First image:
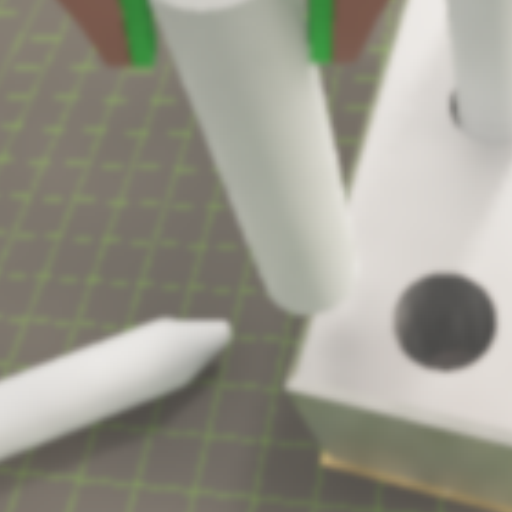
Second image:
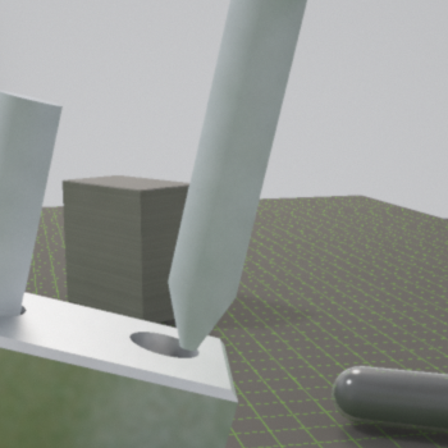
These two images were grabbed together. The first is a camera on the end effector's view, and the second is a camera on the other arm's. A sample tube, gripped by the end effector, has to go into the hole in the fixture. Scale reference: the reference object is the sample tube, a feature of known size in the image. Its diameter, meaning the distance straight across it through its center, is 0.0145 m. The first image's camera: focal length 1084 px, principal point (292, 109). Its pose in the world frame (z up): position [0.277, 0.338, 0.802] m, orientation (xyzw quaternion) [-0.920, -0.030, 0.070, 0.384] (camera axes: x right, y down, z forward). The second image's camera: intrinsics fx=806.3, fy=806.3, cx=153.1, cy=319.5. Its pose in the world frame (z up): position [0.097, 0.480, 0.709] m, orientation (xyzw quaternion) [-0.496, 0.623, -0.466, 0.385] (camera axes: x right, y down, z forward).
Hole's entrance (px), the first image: (444, 320)
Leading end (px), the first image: (320, 302)
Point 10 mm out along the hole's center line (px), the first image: (440, 297)
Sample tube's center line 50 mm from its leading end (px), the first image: (273, 146)
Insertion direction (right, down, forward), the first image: [0.18, 0.52, 0.84]
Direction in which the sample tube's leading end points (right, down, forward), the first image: [0.14, 0.53, 0.84]
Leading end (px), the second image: (188, 347)
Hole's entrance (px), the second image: (164, 344)
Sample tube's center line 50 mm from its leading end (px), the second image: (243, 110)
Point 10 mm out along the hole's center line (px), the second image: (174, 304)
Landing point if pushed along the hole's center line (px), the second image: (181, 374)
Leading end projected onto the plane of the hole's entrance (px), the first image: (326, 316)

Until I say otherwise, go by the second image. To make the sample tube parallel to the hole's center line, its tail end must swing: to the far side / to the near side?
Near side

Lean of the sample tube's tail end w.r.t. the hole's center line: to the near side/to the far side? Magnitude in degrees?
Far side, 2°

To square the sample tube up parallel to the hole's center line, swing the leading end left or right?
Left

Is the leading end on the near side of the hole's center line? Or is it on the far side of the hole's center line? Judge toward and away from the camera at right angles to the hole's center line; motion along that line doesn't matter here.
Near side

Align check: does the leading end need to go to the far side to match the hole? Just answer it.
Yes

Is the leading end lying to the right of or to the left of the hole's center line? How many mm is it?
Right, 5.4 mm

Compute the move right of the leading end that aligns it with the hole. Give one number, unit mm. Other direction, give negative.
-5.4

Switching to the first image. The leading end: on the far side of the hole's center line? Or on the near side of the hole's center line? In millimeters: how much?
Far side, 6.8 mm

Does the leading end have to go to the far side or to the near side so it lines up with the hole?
Near side

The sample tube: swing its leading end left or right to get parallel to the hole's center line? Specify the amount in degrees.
Right, 3°

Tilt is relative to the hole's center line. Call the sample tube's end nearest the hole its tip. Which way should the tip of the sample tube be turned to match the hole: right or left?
Right
